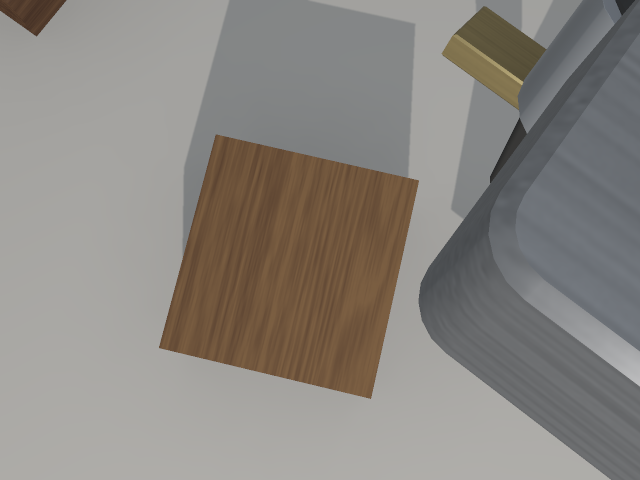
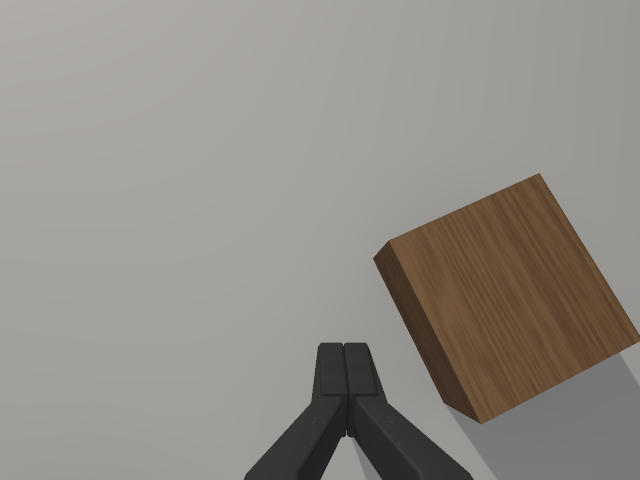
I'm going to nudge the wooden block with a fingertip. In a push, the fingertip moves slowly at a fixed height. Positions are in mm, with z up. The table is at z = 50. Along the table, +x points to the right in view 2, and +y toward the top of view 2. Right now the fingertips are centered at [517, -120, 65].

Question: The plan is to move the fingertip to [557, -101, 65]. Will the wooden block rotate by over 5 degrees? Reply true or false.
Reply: false
